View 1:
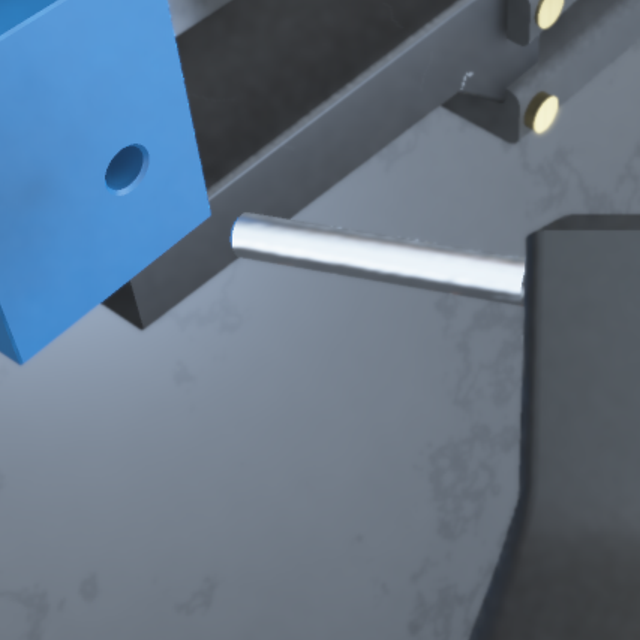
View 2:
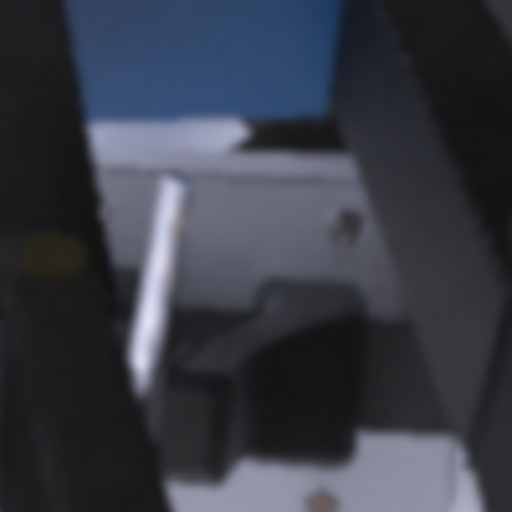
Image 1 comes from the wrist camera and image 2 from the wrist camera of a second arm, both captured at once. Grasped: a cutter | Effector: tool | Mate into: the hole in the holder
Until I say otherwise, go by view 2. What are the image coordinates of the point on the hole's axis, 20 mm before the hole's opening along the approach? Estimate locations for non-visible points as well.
(188, 235)

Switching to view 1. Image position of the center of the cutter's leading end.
(239, 234)

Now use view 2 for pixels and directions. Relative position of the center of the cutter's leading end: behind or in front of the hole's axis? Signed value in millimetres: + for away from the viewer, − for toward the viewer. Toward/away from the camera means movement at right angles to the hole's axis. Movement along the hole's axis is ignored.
0.4

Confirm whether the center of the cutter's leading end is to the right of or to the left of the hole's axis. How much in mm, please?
Left, 1.7 mm

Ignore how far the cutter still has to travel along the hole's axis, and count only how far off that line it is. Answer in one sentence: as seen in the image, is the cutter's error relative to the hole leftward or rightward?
Its error is leftward.

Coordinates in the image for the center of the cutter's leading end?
(179, 174)

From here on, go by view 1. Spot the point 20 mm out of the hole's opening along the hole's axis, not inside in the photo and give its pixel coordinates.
(331, 290)

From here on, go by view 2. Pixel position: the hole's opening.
(206, 81)

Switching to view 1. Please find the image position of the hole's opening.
(127, 169)

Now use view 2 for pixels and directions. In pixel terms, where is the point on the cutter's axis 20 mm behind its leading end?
(146, 347)

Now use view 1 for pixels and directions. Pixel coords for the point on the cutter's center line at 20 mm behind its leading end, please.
(503, 278)

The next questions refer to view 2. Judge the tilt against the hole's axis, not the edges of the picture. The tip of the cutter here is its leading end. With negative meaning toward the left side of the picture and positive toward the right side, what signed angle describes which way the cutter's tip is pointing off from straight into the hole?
+3°

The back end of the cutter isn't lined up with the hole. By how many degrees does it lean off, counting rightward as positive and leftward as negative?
-3°

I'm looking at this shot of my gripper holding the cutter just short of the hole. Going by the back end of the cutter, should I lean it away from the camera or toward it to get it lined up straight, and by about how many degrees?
Away from the camera, 19°

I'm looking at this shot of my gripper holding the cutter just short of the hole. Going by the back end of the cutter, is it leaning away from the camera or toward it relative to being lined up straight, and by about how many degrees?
Toward the camera, 19°

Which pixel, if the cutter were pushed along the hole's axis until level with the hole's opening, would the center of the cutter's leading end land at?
(190, 78)

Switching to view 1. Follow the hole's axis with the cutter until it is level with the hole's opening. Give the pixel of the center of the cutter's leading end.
(115, 161)

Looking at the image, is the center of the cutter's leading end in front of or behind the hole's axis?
In front

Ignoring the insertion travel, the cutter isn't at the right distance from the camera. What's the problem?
It's too close to the camera.
